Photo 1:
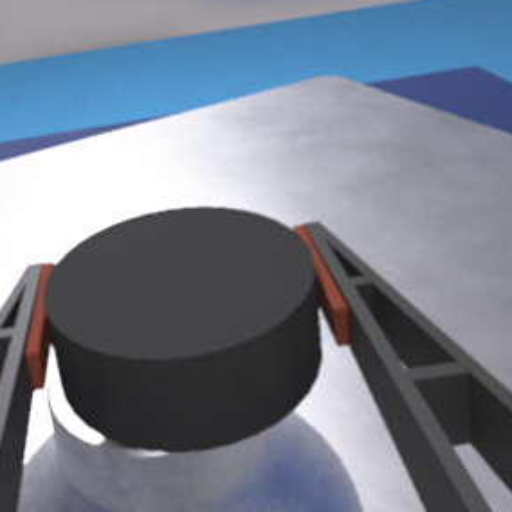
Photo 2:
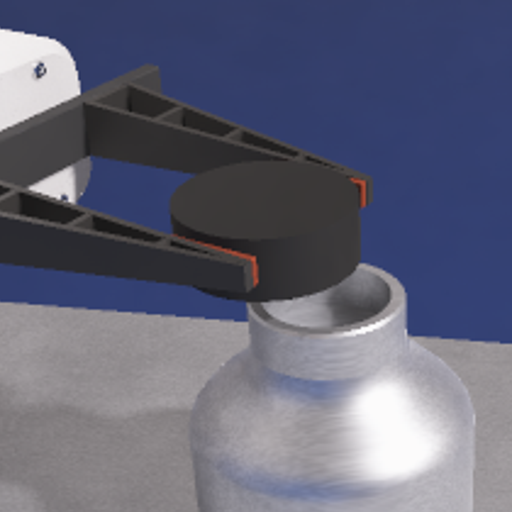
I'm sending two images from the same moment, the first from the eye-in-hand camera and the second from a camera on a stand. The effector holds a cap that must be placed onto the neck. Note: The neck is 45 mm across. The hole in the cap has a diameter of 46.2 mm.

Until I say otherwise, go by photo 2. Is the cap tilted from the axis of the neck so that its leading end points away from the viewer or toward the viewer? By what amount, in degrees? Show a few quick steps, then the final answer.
Leading end at (269, 257)
10 mm back along its center line: (266, 224)
If it were straight, that would be at (266, 224)
The difference has a component of 0.0 px away from the viewer
At about 1.6 px/mm, that's 0.0 / 1.6 = 0.0 mm
Its upper end leans asin(0.0 / 10) = 0° that way
Answer: 0°
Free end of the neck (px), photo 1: (149, 370)
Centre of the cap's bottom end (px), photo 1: (189, 350)
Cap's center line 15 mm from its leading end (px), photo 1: (179, 282)
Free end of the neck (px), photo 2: (326, 295)
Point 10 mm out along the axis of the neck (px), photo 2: (324, 263)
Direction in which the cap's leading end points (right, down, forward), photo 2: [0.02, 0.83, 0.56]
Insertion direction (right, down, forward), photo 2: [0.02, 0.83, 0.56]
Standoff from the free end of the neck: 12.6 mm
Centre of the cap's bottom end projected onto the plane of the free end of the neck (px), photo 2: (272, 298)
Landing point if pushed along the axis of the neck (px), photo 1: (197, 405)
